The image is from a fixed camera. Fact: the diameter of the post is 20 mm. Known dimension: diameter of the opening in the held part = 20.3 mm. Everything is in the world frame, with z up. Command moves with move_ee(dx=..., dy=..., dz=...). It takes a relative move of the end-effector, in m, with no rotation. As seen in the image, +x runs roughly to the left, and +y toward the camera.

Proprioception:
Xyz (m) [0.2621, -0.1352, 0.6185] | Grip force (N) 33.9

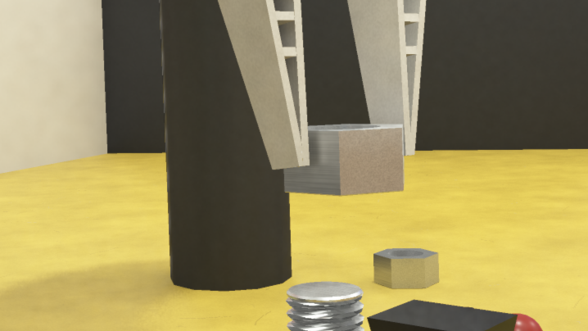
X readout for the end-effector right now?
0.2621 m
